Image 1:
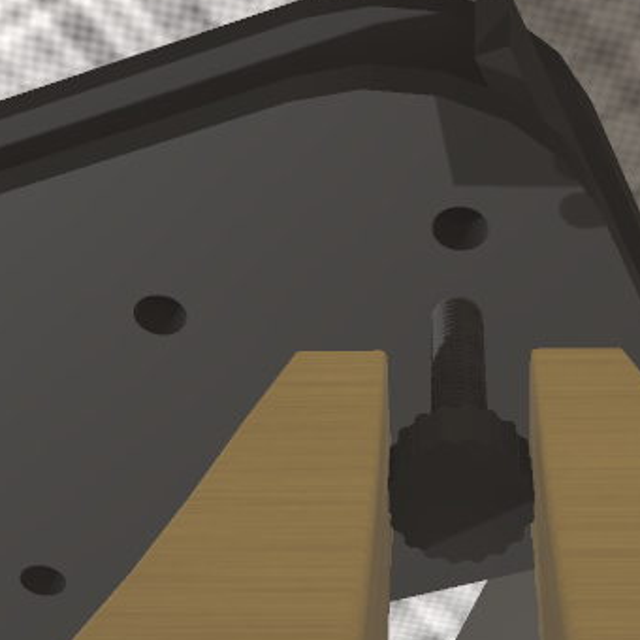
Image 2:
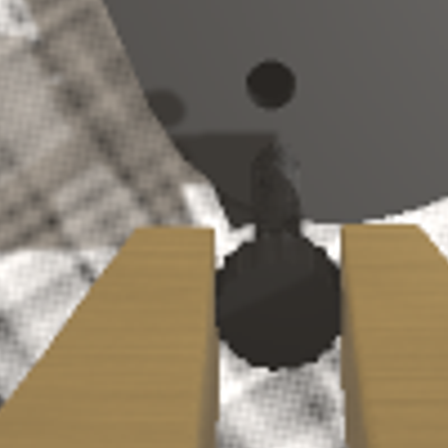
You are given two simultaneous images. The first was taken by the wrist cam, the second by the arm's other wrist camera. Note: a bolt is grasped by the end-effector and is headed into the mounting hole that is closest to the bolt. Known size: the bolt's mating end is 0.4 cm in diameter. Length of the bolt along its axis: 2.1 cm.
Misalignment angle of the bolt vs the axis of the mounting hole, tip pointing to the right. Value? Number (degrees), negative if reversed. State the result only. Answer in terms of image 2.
3
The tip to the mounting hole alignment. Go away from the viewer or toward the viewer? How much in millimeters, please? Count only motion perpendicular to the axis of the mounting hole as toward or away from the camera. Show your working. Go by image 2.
Image 2: tip at [276, 162], mounting hole at [270, 85]
Image 1: tip at [457, 318], mounting hole at [460, 228]
Let g be the gap along the axis, d the offset away from image 2's camera, and s the offset to the right in image 2
s ≈ -0.4 mm
In image 2 it looks 6.6 mm out along the axis: 0.28 g + 0.96 d + 0.01 s = 6.6
In image 1 it looks 6.7 mm out along the axis: 0.65 g - 0.75 d + 0.11 s = 6.7
Solving: g = 13.7 mm, d = 2.9 mm
=> toward, 2.9 mm
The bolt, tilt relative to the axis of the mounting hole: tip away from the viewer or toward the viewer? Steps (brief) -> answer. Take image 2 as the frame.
If it were straight, the bolt would be seen about 20° from end-on
It's seen about 31° from end-on
Its back end leans 31 - 20 = 11° away from the viewer, so its tip points toward the viewer
=> toward
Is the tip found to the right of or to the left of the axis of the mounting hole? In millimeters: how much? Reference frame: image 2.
left, 0.4 mm
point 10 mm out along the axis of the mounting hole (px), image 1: [457, 313]
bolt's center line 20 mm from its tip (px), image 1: [460, 491]
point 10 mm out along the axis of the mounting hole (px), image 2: [275, 117]
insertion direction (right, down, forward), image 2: [0.00, -0.16, 0.99]
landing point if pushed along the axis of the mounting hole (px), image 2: [270, 114]
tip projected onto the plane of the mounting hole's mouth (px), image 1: [460, 202]
